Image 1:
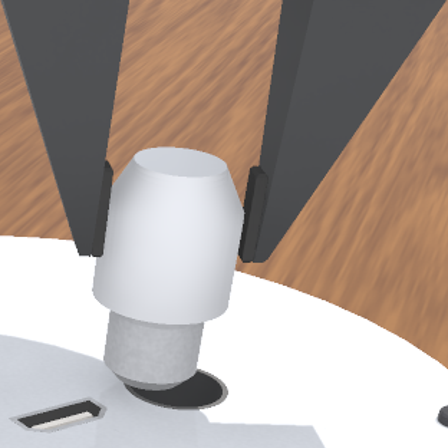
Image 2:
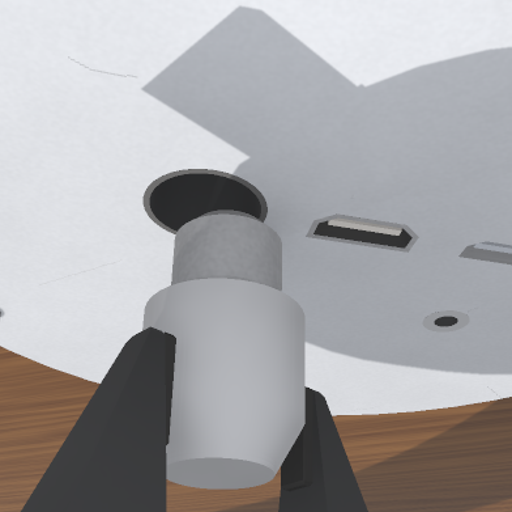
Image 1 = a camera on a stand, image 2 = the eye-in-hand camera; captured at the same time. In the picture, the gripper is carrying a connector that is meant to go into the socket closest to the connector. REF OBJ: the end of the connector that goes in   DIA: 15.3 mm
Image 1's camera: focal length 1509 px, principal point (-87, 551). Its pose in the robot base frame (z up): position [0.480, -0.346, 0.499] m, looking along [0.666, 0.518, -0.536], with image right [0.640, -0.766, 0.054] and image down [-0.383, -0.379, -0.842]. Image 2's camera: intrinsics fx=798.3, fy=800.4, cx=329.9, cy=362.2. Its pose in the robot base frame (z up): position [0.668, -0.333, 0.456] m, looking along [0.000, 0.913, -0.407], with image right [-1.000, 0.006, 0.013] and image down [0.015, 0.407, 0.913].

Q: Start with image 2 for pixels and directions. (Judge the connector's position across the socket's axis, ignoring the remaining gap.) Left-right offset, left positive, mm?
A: -3.5 mm

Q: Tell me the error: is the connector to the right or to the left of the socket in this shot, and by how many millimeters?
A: To the right, 3.5 millimeters

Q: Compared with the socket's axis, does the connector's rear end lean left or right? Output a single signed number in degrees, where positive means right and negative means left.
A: 0

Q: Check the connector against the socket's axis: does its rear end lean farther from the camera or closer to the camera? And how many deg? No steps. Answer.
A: 0°

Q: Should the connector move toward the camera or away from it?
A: toward

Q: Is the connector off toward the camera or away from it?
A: away
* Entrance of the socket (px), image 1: (175, 386)
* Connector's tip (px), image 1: (147, 375)
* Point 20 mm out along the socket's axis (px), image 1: (194, 272)
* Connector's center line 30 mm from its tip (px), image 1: (174, 199)
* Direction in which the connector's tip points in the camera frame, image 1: [-0.05, 0.84, 0.54]
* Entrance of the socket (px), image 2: (205, 207)
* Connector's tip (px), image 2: (229, 231)
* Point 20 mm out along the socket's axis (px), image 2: (198, 335)
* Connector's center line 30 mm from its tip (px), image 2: (220, 429)
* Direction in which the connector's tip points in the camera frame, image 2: [-0.01, -0.91, 0.41]
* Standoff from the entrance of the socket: 1.5 mm
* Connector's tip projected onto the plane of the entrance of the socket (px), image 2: (229, 222)
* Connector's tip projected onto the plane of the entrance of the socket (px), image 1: (146, 384)
